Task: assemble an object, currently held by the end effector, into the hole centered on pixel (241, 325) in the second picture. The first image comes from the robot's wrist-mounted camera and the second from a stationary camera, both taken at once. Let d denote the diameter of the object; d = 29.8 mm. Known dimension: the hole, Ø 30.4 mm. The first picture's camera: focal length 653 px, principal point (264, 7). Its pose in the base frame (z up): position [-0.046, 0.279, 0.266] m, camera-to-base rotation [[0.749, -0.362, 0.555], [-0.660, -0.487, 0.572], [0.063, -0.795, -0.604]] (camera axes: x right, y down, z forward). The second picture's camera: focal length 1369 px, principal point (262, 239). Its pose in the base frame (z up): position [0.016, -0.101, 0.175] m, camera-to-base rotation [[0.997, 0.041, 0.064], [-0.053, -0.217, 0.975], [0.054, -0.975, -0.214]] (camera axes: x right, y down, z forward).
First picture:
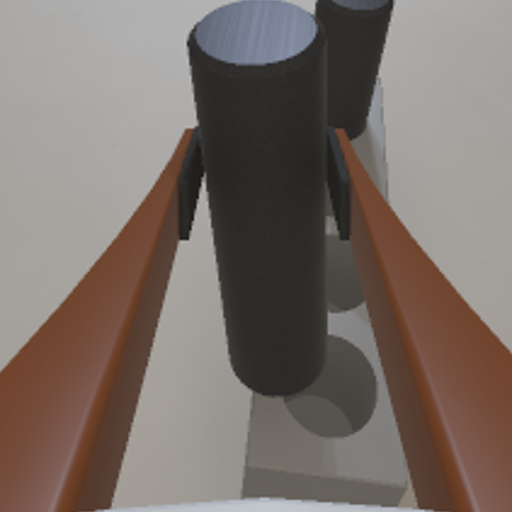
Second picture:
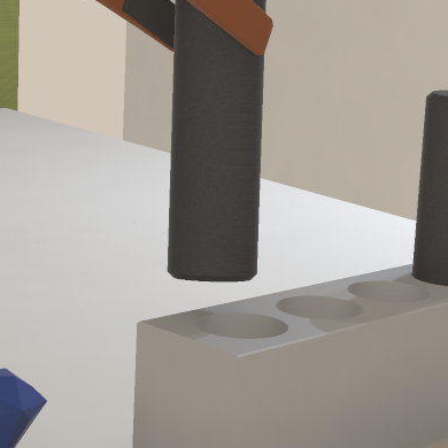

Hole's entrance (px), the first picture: (328, 383)
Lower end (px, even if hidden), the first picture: (278, 350)
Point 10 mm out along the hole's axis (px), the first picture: (333, 368)
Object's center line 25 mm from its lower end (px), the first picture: (274, 298)
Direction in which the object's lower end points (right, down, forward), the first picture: [0.05, 0.86, 0.51]
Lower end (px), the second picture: (212, 278)
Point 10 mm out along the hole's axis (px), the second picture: (243, 295)
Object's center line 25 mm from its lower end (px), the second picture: (214, 202)
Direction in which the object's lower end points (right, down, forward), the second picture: [-0.03, 1.00, 0.06]
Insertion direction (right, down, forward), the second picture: [-0.05, 0.98, 0.21]
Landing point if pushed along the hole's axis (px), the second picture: (210, 312)
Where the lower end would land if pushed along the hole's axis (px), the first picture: (275, 368)

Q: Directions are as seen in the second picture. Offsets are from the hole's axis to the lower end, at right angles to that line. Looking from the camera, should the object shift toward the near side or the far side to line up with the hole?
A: Near side

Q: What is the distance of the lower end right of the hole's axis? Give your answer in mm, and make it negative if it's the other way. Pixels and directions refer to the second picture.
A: -10.5

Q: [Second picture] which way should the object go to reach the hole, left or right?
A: right

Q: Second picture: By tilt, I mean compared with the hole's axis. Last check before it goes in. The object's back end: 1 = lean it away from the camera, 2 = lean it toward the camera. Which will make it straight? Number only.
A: 2

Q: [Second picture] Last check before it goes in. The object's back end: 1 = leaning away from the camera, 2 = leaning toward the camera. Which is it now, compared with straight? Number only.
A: 1

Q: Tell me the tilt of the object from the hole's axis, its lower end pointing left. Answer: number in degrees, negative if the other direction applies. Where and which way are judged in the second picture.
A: -1

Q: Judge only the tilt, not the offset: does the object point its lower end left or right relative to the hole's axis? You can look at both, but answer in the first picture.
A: Right
